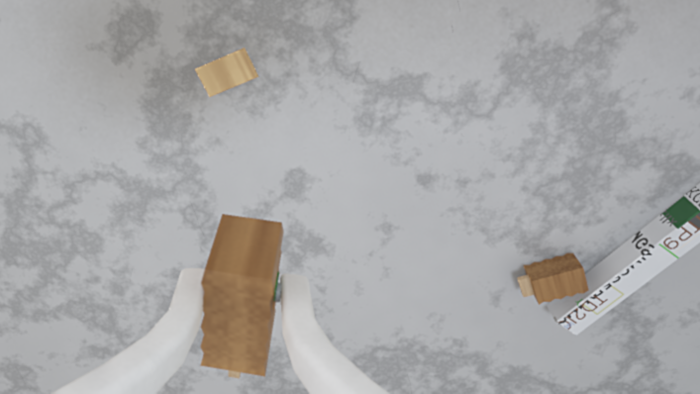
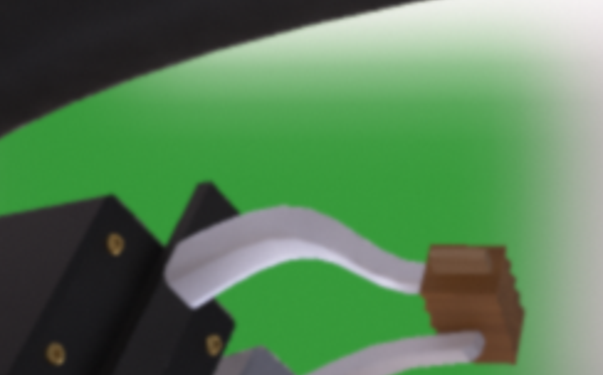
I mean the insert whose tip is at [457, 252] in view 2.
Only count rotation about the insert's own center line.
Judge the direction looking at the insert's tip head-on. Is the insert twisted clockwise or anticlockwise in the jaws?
Anticlockwise
